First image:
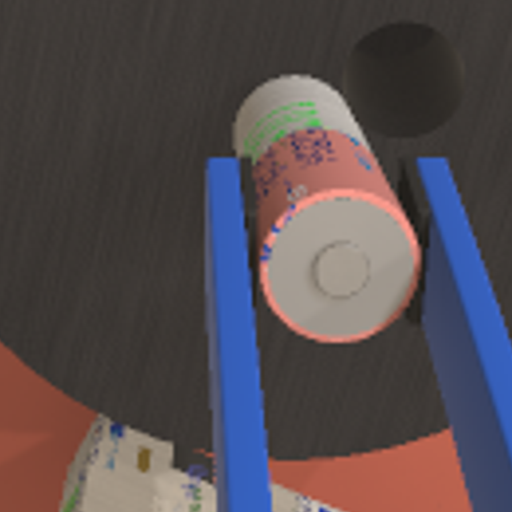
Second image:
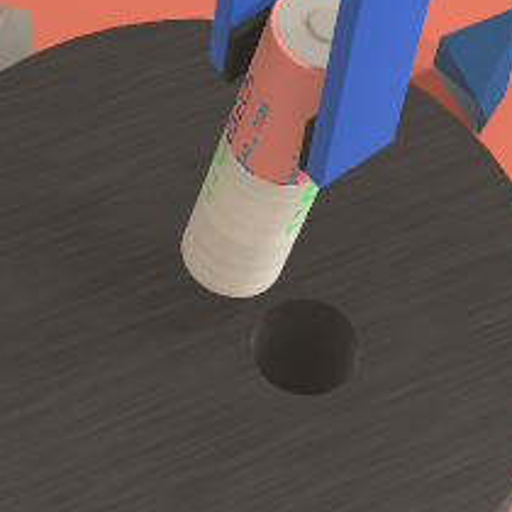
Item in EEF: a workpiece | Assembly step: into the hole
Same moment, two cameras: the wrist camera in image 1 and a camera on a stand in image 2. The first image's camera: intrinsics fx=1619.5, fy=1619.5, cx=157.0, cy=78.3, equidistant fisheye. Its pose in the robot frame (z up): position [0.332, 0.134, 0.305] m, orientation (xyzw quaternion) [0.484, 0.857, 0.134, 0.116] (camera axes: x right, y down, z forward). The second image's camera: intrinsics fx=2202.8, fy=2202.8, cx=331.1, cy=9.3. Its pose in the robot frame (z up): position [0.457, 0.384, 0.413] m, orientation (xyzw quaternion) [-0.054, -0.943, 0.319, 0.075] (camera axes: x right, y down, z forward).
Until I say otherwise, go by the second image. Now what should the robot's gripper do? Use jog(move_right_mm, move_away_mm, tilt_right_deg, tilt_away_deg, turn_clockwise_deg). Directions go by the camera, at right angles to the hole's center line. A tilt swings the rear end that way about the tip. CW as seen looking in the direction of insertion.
jog(15.6, -8.8, -9, -3, 0)
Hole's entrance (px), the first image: (404, 81)
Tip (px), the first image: (293, 134)
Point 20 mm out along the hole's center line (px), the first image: (413, 128)
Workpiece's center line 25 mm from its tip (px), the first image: (308, 176)
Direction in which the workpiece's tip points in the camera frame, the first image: [0.00, -0.20, 0.98]
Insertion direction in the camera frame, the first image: [0.07, -0.34, 0.94]
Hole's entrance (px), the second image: (305, 346)
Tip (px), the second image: (231, 254)
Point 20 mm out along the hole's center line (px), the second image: (316, 289)
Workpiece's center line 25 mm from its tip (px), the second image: (265, 174)
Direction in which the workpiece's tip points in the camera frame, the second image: [-0.26, 0.62, 0.74]
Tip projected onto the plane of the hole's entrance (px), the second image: (226, 290)
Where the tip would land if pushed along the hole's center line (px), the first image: (293, 104)

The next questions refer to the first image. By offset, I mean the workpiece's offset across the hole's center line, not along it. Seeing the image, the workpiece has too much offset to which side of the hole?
The left

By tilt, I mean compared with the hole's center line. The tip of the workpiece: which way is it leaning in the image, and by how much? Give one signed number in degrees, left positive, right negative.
5°

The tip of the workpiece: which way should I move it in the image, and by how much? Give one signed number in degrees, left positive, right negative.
-5°
